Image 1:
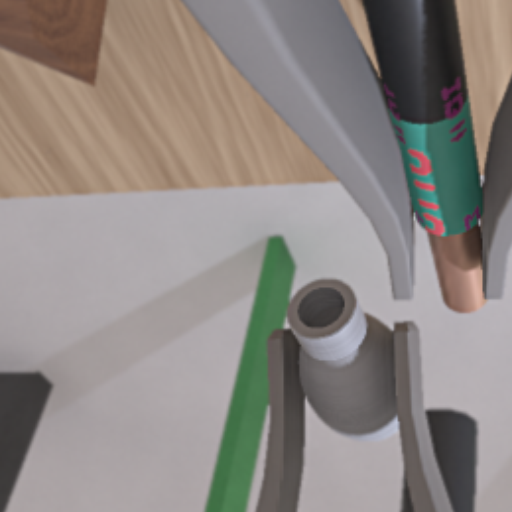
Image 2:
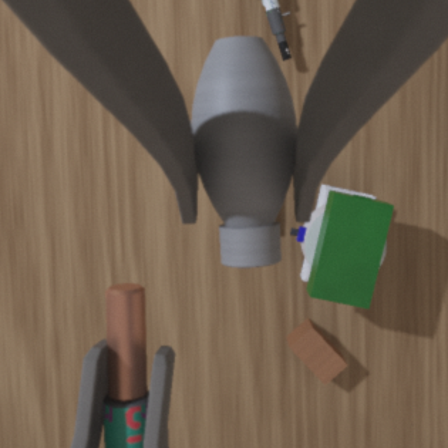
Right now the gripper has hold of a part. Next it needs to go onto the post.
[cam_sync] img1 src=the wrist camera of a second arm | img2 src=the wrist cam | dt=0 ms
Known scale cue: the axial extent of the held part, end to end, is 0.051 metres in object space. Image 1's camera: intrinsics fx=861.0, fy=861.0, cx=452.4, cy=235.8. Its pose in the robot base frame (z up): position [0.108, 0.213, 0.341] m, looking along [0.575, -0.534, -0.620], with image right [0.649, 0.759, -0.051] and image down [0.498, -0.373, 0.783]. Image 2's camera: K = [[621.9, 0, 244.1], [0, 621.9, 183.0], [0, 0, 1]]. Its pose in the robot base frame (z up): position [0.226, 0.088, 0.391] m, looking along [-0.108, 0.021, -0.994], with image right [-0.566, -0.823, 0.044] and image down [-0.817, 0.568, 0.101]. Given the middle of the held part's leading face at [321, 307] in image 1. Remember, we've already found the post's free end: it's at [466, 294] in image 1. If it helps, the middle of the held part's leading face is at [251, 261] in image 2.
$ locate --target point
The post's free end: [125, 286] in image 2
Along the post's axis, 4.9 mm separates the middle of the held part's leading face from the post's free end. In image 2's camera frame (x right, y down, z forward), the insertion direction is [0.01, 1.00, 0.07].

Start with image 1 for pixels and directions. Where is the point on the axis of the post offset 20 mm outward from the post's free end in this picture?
[476, 348]

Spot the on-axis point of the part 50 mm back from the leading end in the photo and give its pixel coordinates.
[379, 416]

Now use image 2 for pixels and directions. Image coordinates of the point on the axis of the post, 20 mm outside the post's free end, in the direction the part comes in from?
[123, 199]

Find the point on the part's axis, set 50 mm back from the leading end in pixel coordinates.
[239, 43]

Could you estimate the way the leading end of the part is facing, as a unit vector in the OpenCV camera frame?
[0.06, 1.00, 0.06]

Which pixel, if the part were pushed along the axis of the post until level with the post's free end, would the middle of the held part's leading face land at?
[251, 282]

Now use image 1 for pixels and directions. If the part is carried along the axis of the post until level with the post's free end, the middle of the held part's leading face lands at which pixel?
[314, 293]

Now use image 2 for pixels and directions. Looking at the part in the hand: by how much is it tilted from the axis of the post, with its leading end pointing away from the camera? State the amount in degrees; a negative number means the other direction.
0

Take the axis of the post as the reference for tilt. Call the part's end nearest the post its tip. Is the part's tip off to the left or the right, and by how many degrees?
The right, 2°
